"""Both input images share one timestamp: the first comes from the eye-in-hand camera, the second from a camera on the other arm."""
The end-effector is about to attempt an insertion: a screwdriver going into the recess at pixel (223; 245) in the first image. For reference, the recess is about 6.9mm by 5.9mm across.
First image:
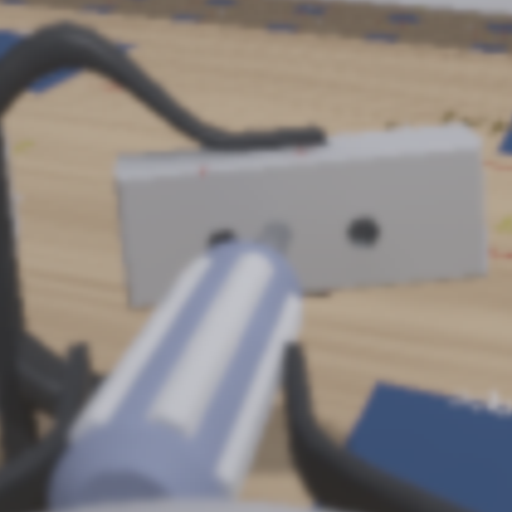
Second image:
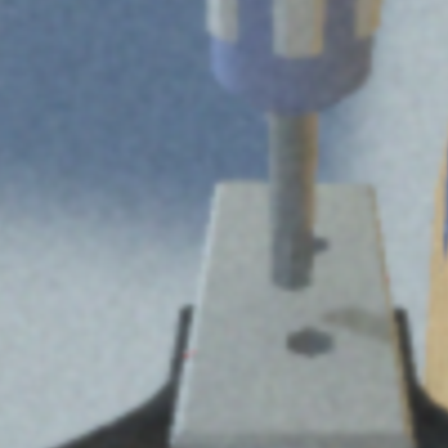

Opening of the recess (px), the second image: [310, 342]
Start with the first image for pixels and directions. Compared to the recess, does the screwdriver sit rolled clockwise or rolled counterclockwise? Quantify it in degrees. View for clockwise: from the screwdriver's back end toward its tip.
Can't tell exactly from this view: somewhere between 25° clockwise and 10° counterclockwise. A closer look or another angle would help.
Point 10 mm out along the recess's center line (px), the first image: [225, 263]
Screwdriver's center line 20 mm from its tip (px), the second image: [292, 155]
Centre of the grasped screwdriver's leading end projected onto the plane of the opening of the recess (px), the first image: [275, 229]
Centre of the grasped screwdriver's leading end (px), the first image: [277, 234]
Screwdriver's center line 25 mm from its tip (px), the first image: [253, 280]
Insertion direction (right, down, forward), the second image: [-0.02, 0.94, 0.33]
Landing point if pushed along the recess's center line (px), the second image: [292, 301]
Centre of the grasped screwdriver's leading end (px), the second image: [292, 278]
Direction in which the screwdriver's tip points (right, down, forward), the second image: [-0.01, 0.84, 0.54]
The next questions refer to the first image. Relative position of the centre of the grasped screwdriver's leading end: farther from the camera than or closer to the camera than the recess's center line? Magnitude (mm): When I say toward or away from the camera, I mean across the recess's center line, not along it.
1.4 mm closer
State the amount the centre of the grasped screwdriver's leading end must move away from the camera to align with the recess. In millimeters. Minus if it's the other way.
1.4
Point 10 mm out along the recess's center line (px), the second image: [311, 270]
